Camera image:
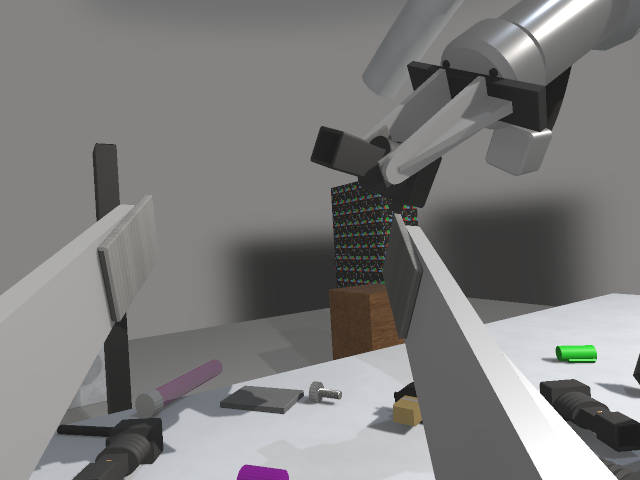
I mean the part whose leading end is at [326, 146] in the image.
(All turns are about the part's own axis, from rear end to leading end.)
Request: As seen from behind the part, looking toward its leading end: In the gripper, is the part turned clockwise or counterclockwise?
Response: Clockwise
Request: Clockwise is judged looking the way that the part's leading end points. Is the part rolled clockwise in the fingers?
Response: Yes
